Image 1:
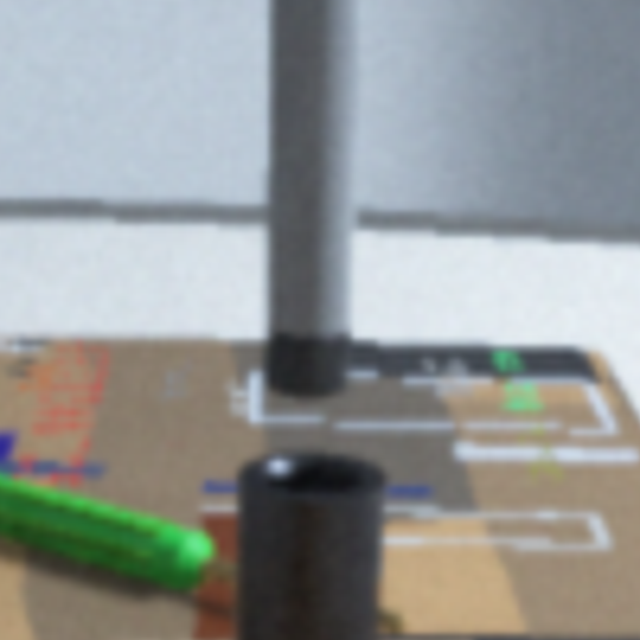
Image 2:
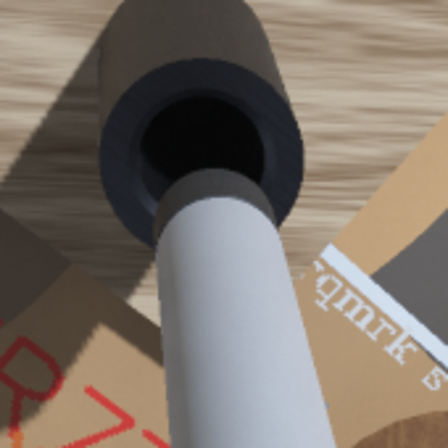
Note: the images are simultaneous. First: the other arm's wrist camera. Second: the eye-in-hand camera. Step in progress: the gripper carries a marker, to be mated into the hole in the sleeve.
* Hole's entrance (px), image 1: x=311, y=475
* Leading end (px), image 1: x=305, y=388
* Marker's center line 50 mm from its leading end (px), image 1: x=313, y=92
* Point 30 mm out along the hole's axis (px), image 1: x=316, y=305
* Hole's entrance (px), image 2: x=202, y=163
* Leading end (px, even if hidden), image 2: x=214, y=226
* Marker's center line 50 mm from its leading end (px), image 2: x=246, y=413
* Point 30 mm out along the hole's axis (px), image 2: x=217, y=248
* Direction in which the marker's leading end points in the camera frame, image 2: [-0.13, -0.54, 0.83]
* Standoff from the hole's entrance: 16.1 mm
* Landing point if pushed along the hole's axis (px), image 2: x=206, y=182
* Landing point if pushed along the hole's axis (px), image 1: x=303, y=479
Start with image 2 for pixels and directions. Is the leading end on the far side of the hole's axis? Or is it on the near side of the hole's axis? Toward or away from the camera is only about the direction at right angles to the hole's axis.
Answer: Far side
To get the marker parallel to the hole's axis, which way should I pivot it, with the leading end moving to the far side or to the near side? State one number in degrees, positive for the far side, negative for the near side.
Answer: 0
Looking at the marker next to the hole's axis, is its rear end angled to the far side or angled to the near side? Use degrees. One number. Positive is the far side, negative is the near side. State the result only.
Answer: 0
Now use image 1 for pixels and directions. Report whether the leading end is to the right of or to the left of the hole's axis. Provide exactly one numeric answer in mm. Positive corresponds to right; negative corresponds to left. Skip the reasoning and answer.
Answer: -1.4
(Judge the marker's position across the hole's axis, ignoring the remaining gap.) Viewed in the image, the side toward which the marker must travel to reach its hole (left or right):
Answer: Right
